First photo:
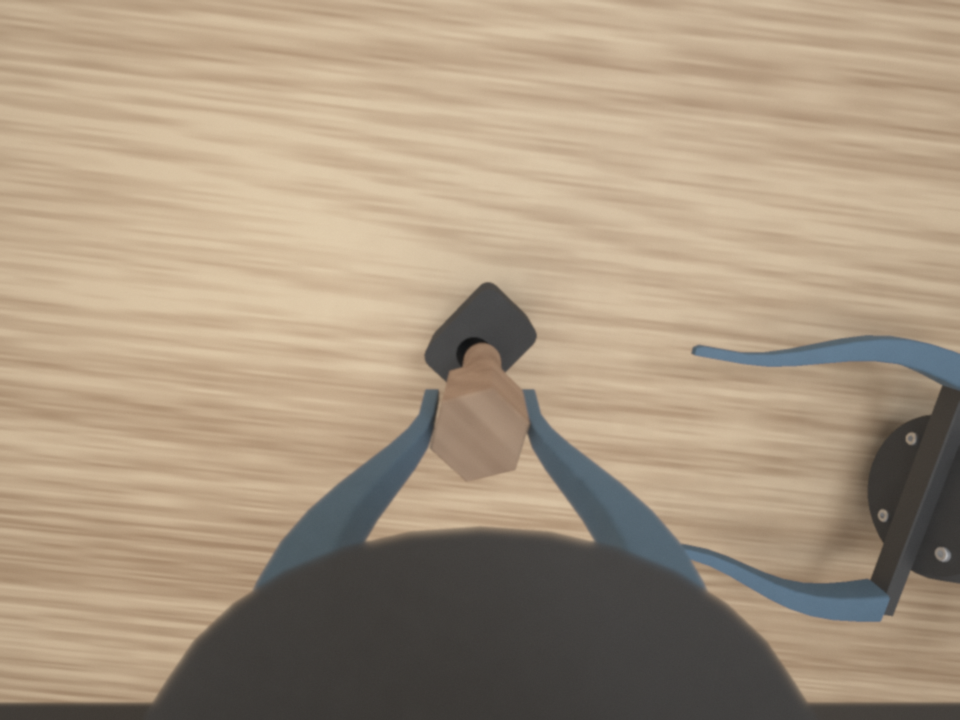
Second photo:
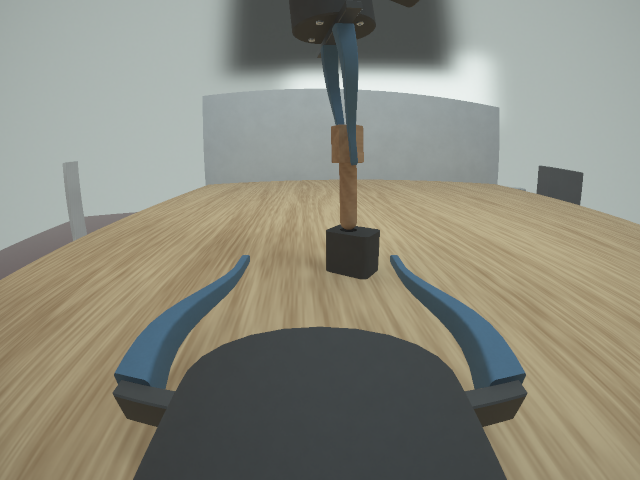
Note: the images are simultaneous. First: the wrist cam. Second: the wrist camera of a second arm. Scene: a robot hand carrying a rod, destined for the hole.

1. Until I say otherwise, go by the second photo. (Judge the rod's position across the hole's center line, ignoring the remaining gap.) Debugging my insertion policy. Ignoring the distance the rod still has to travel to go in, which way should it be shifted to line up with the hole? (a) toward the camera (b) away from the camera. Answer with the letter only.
b
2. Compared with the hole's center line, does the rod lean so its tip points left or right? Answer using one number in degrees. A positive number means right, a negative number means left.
1.1
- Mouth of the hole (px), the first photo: [474, 354]
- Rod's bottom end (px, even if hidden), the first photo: [482, 357]
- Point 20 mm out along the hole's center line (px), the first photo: [473, 367]
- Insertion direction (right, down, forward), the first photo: [0.00, -0.22, 0.98]
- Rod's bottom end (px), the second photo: [348, 229]
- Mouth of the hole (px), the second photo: [348, 229]
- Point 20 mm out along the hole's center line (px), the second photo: [348, 204]
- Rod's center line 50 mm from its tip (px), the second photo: [347, 162]
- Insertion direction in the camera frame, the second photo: [0.01, 0.96, 0.29]
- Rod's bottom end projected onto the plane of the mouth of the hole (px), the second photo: [348, 230]
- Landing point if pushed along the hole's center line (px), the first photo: [482, 356]
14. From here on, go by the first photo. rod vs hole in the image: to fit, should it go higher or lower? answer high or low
high
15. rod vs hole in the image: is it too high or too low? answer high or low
low
